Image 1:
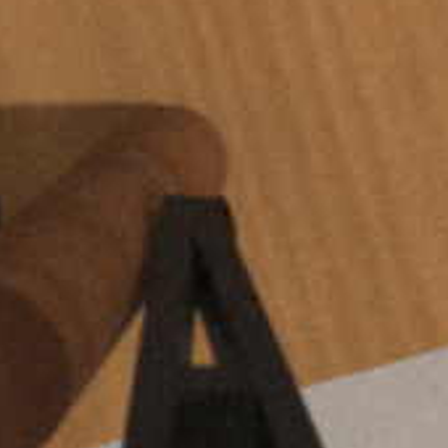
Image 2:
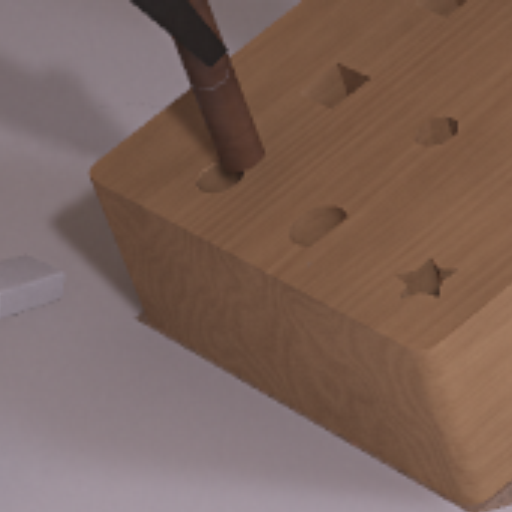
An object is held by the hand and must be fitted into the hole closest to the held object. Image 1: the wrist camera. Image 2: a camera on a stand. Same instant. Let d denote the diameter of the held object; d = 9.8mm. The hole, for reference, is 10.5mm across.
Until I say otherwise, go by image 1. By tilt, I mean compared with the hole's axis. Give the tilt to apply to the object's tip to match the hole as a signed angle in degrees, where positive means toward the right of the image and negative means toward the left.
-5°
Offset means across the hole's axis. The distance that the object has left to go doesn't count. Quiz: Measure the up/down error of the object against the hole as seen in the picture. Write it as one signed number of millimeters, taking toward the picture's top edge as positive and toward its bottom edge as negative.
+6 mm
